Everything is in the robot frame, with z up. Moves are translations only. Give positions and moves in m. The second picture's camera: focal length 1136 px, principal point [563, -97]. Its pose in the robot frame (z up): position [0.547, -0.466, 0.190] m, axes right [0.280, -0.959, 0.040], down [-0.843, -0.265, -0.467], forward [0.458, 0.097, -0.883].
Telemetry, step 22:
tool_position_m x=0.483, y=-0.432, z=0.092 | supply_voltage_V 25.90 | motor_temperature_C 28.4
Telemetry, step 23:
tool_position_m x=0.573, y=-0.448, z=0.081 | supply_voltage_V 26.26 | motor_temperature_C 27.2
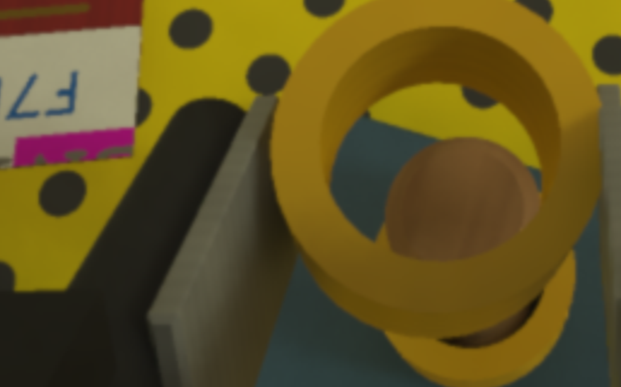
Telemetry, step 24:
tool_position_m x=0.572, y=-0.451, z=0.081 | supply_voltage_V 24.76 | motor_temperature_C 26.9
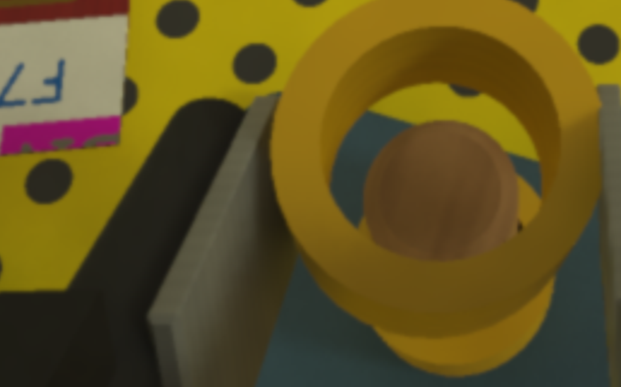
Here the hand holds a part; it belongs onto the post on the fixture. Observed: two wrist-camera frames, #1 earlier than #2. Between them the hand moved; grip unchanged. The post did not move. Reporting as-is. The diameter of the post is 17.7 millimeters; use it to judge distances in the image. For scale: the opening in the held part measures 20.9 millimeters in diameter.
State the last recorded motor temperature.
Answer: 26.9 C

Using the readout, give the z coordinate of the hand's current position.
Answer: 0.081

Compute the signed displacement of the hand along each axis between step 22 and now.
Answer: x=0.089, y=-0.019, z=-0.011
